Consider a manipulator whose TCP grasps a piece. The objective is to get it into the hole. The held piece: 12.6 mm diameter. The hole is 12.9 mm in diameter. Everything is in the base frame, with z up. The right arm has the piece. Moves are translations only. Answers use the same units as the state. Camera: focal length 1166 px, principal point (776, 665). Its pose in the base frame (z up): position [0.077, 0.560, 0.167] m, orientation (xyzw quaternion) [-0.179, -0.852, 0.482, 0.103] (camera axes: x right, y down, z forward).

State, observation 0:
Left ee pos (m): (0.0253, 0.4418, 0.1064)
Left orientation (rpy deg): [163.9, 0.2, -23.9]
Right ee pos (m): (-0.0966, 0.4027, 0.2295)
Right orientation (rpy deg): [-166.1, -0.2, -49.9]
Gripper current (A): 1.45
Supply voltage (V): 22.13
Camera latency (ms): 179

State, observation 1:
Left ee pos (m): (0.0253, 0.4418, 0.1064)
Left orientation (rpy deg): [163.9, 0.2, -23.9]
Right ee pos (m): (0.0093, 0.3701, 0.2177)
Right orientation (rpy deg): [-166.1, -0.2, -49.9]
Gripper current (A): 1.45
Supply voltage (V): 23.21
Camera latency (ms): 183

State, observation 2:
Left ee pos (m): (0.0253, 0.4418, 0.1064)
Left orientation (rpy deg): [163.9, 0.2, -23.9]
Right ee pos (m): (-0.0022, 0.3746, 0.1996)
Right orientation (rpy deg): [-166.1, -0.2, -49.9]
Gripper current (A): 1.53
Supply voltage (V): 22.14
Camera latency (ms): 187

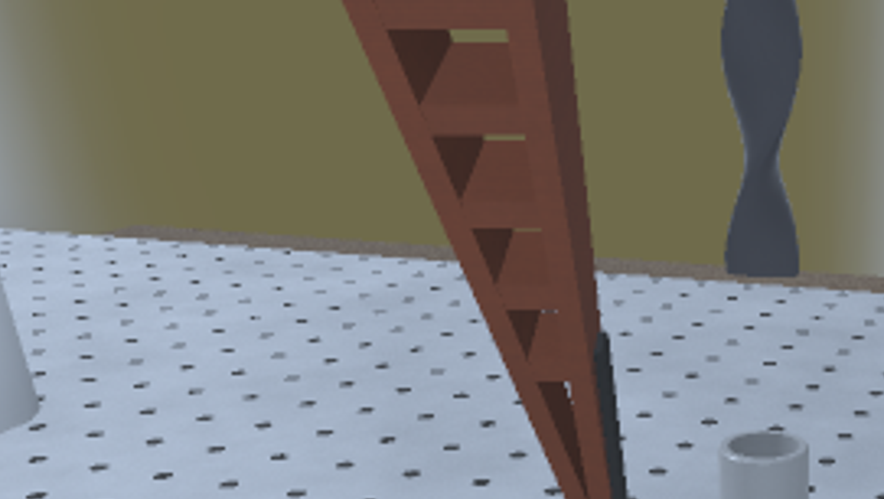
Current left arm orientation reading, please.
[163.9, 0.2, -23.9]
